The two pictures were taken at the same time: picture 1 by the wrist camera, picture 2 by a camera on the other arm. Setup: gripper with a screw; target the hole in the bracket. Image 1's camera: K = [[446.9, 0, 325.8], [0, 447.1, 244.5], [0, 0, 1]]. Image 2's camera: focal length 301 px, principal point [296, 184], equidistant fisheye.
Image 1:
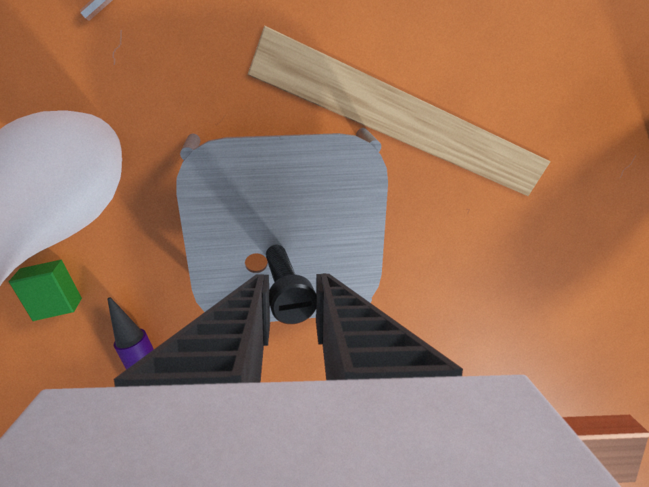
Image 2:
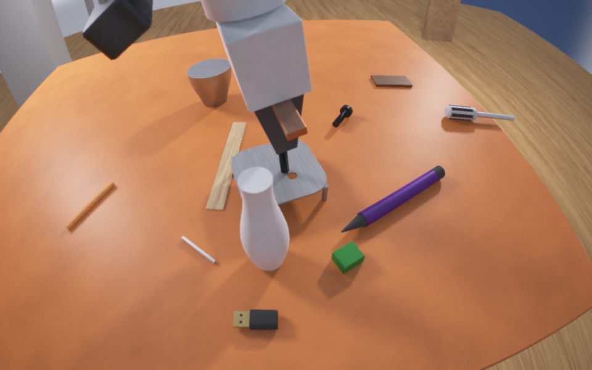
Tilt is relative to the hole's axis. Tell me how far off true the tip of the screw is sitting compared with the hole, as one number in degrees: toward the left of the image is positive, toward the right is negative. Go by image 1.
6°
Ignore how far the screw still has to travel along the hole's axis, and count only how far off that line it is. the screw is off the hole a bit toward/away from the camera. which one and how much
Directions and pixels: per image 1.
toward, 4.0 mm
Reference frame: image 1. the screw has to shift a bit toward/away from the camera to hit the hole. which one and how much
away, 4.0 mm
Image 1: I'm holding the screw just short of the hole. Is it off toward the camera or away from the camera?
It's off toward the camera.
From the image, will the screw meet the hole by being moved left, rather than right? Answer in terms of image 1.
Yes
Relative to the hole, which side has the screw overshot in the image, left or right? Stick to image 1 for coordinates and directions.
Right
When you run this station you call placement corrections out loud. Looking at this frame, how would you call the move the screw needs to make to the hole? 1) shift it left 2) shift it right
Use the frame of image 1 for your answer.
1
